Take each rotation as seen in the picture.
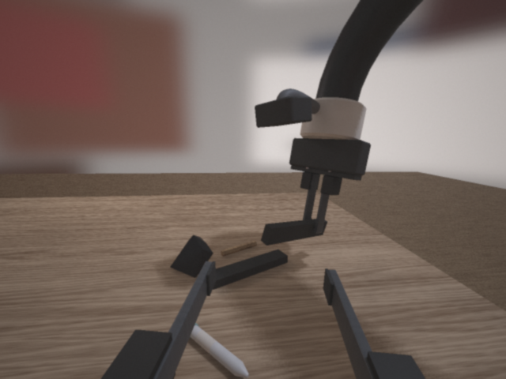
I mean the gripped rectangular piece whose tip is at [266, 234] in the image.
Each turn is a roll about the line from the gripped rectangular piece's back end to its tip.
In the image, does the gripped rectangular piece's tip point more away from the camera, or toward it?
toward

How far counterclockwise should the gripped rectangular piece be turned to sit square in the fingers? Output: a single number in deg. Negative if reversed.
9

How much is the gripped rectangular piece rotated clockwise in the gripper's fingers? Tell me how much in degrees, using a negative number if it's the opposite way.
9
